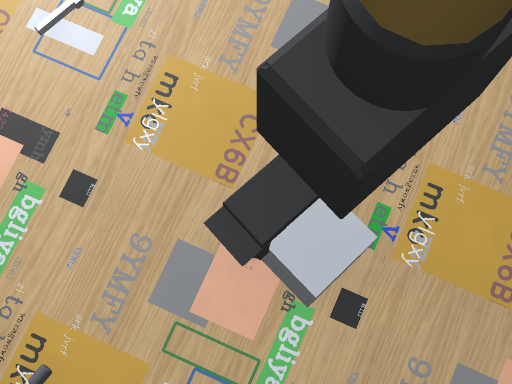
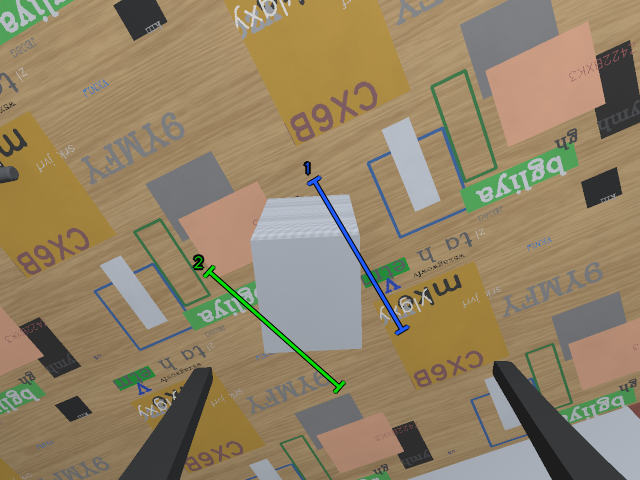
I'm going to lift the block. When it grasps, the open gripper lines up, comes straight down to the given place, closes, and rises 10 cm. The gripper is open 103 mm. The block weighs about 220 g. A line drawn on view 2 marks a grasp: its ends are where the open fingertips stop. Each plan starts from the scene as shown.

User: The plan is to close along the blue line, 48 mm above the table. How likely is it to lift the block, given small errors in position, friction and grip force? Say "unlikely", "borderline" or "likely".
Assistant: unlikely

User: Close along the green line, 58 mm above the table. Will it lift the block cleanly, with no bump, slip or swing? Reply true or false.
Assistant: false
